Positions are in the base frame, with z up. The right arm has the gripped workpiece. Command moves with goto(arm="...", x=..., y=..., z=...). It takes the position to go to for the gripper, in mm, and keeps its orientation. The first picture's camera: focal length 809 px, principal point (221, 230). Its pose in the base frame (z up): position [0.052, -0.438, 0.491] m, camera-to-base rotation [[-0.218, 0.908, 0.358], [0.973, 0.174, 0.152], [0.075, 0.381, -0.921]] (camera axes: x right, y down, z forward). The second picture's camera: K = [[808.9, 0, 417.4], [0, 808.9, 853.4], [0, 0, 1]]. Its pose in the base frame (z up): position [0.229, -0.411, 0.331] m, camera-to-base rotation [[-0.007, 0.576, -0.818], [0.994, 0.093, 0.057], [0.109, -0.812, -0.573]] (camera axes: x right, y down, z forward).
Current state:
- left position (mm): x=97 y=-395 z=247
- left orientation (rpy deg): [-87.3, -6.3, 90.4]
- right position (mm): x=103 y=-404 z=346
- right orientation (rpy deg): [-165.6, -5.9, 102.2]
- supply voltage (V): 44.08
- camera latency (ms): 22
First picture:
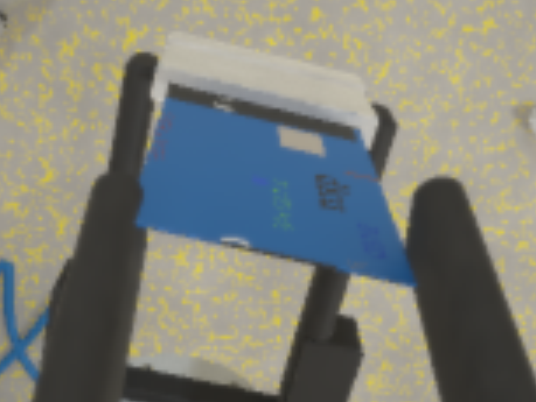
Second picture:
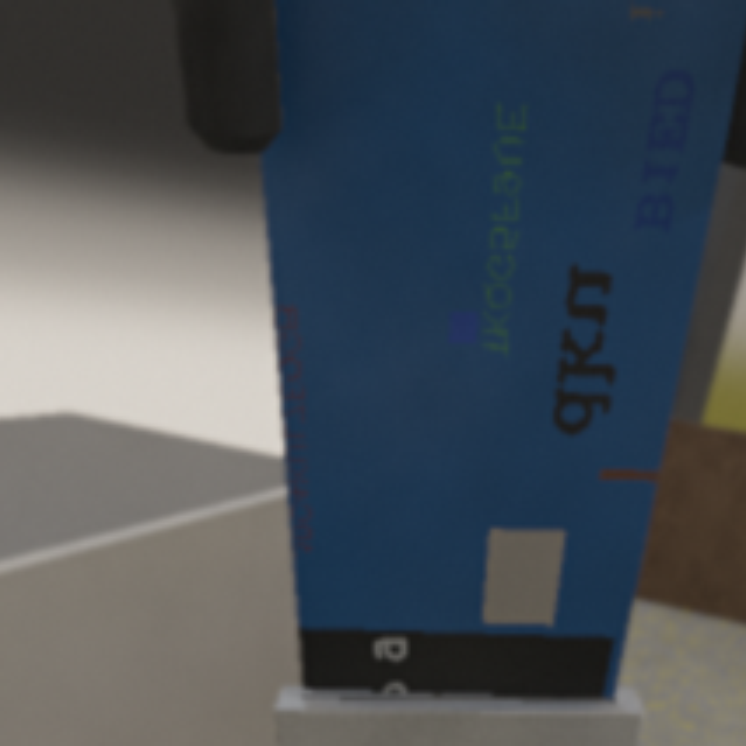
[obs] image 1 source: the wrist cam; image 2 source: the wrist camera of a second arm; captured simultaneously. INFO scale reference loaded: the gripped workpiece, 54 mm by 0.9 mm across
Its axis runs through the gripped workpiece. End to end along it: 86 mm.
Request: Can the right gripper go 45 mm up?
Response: goto(arm="right", x=103, y=-404, z=391)
